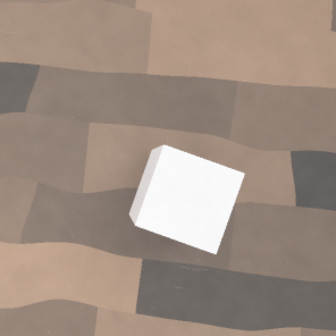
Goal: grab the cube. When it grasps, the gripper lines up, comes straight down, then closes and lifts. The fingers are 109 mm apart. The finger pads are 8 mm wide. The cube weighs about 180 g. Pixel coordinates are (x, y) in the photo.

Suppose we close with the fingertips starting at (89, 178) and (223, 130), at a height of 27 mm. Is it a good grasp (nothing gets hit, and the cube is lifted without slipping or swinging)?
No.
